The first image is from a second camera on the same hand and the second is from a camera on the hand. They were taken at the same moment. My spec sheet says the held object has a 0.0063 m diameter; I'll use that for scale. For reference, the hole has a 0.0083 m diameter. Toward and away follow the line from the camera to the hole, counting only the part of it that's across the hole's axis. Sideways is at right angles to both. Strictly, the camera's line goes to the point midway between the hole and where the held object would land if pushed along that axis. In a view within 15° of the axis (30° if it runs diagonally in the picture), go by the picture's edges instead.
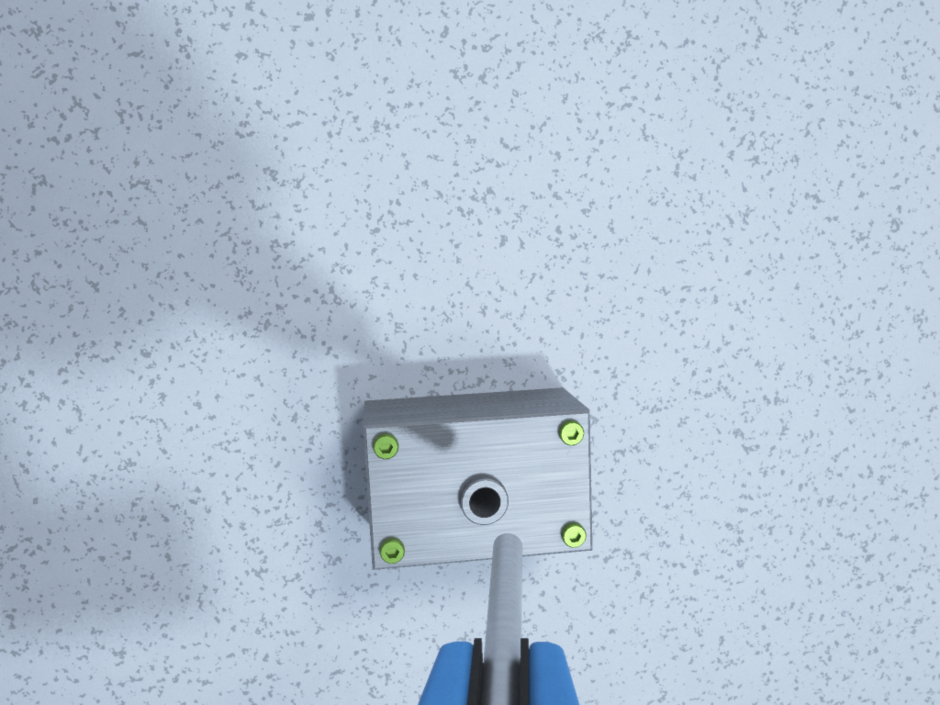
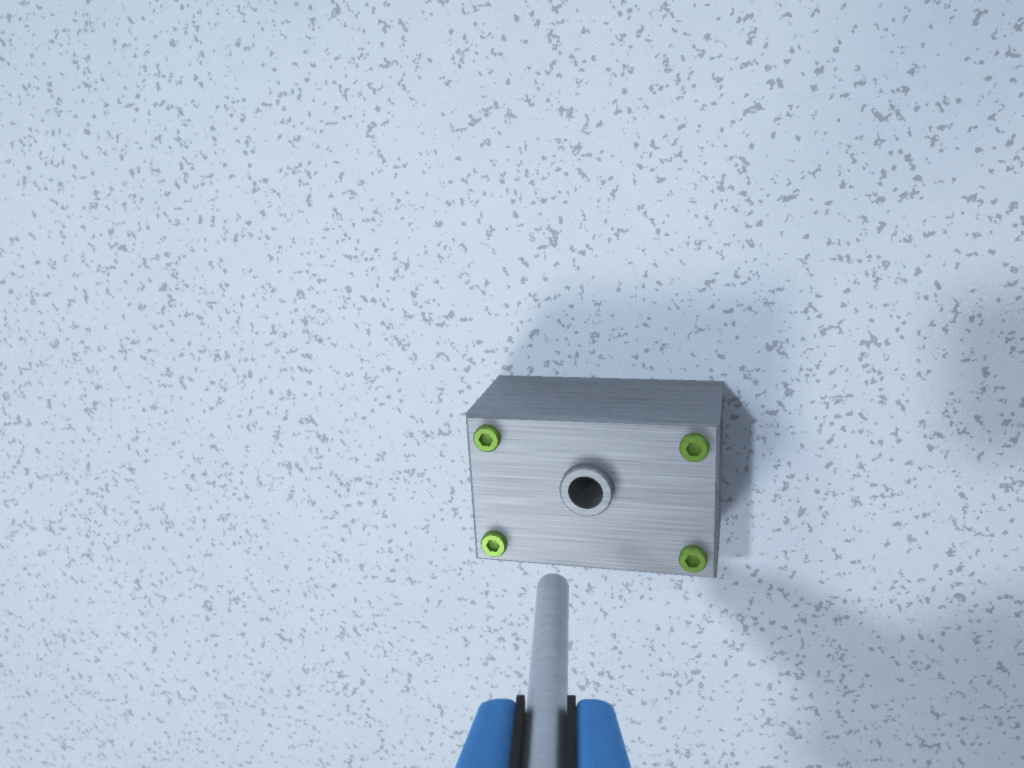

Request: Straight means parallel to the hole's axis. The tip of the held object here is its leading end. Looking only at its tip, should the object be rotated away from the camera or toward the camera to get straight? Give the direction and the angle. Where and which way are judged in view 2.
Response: Toward the camera, 8°
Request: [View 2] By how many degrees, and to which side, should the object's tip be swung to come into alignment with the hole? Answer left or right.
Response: 8 degrees, right
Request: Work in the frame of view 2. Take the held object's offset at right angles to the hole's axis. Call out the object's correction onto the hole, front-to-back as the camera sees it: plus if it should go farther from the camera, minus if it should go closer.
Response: -3 mm
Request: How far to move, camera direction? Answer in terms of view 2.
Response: 3 mm toward the camera.
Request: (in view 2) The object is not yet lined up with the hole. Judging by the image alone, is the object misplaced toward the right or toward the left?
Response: Toward the right
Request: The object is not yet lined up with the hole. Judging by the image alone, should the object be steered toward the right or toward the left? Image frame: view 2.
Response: Toward the left
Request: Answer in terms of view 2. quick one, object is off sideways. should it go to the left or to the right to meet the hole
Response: to the left
